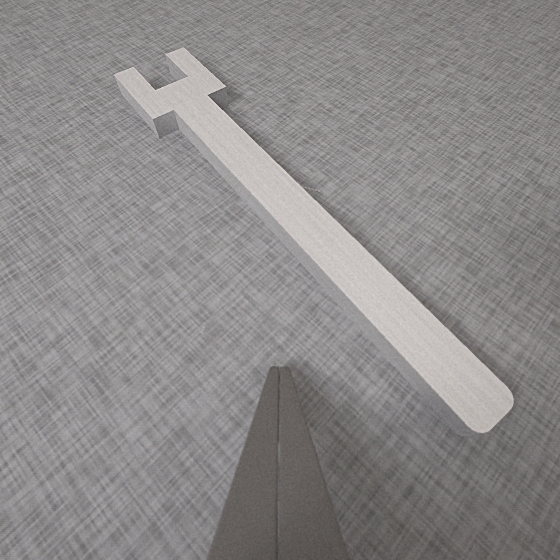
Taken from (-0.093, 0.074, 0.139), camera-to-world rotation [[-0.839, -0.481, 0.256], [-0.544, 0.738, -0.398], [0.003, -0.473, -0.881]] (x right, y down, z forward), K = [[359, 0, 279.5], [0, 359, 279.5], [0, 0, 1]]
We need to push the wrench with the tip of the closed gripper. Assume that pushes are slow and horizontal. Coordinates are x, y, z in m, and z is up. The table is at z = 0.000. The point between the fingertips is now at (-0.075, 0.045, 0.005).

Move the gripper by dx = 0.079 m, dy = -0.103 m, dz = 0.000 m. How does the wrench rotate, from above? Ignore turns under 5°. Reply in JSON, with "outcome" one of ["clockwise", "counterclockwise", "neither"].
{"outcome": "neither"}
